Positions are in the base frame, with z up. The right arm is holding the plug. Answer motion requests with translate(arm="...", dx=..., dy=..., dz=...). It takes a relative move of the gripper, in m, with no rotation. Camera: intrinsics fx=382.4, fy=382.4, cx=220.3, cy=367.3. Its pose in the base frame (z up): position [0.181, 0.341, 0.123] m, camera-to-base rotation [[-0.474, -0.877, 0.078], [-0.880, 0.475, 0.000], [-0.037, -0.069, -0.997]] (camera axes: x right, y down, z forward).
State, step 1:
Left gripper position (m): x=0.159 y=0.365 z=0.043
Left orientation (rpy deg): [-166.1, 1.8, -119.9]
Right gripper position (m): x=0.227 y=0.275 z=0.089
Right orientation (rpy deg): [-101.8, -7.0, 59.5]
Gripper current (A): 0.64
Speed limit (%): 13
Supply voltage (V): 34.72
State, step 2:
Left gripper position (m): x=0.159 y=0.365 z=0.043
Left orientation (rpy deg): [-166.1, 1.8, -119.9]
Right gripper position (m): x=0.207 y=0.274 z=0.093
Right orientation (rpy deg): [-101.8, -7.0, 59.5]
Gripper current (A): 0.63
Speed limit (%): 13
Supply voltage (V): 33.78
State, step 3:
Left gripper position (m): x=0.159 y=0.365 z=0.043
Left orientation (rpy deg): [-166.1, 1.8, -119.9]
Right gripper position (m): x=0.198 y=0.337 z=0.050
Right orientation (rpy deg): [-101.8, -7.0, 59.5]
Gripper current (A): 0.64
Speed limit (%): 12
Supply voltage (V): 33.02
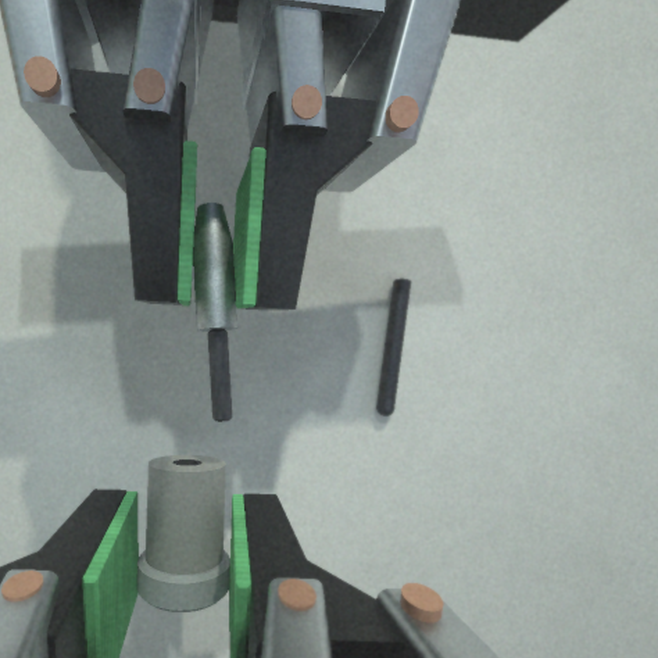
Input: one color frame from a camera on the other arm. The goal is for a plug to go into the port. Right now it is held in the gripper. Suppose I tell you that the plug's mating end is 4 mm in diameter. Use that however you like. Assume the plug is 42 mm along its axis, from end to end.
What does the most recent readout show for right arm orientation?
[-101.8, -7.0, 59.5]
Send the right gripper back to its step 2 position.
translate(arm="right", dx=0.009, dy=-0.063, dz=0.043)
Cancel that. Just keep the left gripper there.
translate(arm="left", dx=0.000, dy=0.000, dz=0.000)
